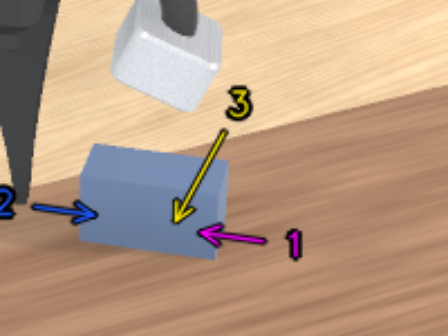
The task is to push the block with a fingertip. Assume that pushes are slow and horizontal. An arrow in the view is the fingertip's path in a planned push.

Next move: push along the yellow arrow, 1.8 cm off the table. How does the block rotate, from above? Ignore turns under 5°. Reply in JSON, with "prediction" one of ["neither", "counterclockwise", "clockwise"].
{"prediction": "clockwise"}

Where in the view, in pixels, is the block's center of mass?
(153, 200)

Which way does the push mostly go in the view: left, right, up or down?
down

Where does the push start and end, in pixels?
From (224, 132) to (175, 220)
